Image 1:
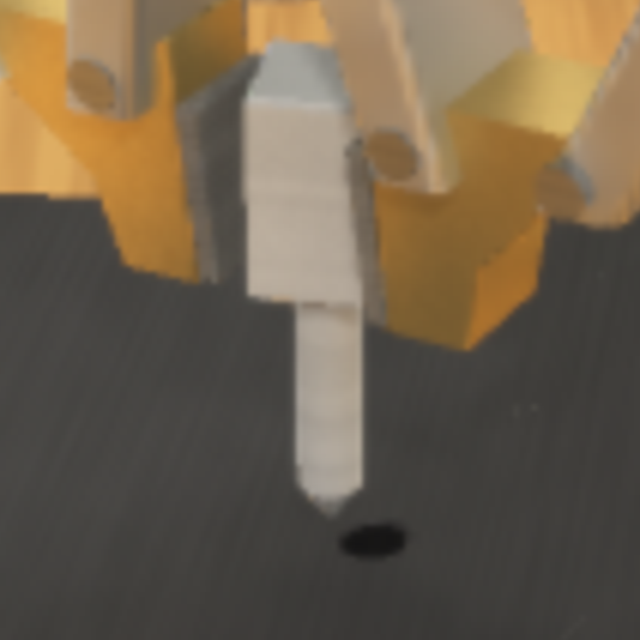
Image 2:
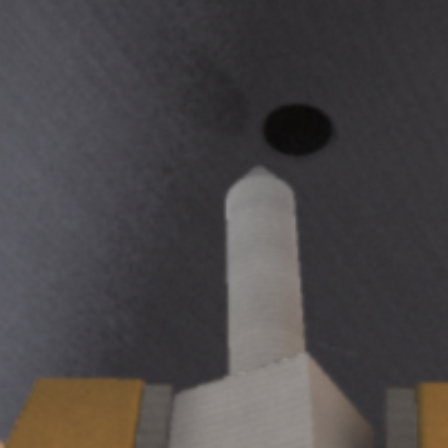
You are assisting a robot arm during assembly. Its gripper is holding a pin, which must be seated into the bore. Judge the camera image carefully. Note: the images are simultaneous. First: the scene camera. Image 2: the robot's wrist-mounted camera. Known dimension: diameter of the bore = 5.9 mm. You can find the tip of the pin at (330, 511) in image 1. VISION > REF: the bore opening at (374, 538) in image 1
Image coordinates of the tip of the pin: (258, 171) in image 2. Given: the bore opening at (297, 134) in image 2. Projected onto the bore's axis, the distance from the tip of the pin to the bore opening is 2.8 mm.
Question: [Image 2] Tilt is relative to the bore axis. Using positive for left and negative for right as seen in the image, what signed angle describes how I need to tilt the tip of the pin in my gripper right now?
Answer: -5.2°

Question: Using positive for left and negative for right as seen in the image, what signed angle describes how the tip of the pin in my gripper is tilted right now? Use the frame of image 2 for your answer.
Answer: 5.2°

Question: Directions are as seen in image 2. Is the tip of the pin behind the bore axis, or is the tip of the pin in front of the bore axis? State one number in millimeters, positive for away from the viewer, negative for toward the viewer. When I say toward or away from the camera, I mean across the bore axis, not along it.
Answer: 1.9

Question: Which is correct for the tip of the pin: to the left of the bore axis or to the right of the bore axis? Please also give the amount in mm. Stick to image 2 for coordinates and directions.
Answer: Left, 3.0 mm

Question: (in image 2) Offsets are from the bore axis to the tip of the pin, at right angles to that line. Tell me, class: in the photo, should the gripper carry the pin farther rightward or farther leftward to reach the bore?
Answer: It should carry it farther rightward.
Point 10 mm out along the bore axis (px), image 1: (365, 440)
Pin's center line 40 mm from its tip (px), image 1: (325, 103)
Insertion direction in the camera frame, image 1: [-0.02, 0.82, 0.57]
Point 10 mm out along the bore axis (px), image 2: (292, 220)
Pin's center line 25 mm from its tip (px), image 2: (270, 421)
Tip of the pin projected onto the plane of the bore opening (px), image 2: (260, 148)
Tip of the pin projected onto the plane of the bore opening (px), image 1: (333, 538)

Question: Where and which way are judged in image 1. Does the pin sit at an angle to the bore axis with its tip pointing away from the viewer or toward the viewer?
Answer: Away

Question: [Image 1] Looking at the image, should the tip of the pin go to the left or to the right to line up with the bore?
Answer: Right

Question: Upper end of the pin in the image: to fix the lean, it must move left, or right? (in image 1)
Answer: left
